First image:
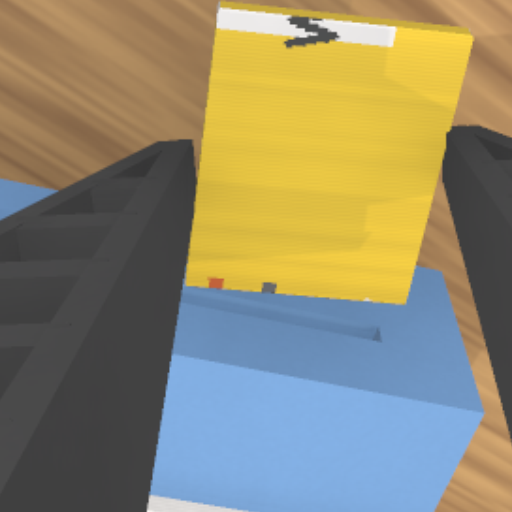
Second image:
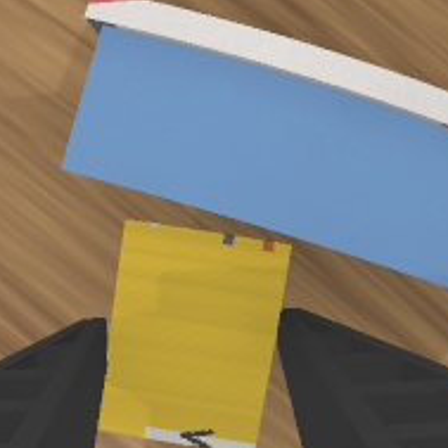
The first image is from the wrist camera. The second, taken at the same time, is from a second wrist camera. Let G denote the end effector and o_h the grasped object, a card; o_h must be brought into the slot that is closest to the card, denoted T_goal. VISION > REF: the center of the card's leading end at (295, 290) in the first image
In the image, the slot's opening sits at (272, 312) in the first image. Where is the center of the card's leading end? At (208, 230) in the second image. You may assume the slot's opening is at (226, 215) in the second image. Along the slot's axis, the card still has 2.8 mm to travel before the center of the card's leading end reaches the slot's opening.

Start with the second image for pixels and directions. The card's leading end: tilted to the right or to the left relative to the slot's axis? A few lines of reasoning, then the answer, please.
Leading end at (208, 230)
30 mm back along its center line: (177, 429)
If it were straight, that would be at (150, 423)
The difference has a component of 27.1 px to the right
At about 6.63 px/mm, that's 27.1 / 6.63 = 4.1 mm
Its back end leans asin(4.1 / 30) = 8° that way, so its leading end points to the left
Answer: left
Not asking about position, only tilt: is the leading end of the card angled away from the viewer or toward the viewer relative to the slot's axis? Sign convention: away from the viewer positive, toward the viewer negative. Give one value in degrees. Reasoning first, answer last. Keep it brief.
Leading end at (208, 230)
30 mm back along its center line: (177, 429)
If it were straight, that would be at (150, 423)
The difference has a component of 0.0 px toward the viewer
At about 2.03 px/mm, that's 0.0 / 2.03 = 0.0 mm
Its back end leans asin(0.0 / 30) = 0° that way
Answer: 0
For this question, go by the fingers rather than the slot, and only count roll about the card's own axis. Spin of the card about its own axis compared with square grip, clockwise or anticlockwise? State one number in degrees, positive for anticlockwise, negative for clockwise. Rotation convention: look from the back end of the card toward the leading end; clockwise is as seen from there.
3
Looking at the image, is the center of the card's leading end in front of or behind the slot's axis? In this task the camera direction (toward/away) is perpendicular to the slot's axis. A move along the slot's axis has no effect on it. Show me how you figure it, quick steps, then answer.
The second image: leading end at (208, 230), slot at (226, 215)
The first image: leading end at (295, 290), slot at (272, 312)
Let g be the gap along the axis, d the offset away from the second image's camera, and s the offset to the right in the second image
s ≈ -1.8 mm
In the second image it looks 2.8 mm out along the axis: 1.0 g - 0.01 d = 2.8
In the first image it looks 3.1 mm out along the axis: 0.8 g + 0.58 d - 0.15 s = 3.1
Solving: g = 2.8 mm, d = 1.0 mm
Answer: behind
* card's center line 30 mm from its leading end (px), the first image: (342, 37)
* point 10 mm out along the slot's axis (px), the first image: (298, 239)
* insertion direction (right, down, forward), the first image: [-0.26, 0.83, 0.49]
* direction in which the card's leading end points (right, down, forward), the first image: [-0.12, 0.86, 0.50]
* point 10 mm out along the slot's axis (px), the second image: (206, 282)
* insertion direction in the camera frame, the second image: [0.27, -0.94, -0.19]
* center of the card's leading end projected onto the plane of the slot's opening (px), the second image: (214, 211)
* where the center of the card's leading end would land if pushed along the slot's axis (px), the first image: (288, 310)
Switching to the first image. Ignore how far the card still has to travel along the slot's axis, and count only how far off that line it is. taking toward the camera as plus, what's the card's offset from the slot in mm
-1.4 mm
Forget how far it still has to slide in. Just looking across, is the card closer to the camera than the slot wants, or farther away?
farther away
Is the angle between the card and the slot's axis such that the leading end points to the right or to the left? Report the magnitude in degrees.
right, 8 deg
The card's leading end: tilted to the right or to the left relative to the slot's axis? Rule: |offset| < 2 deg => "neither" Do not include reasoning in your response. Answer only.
right
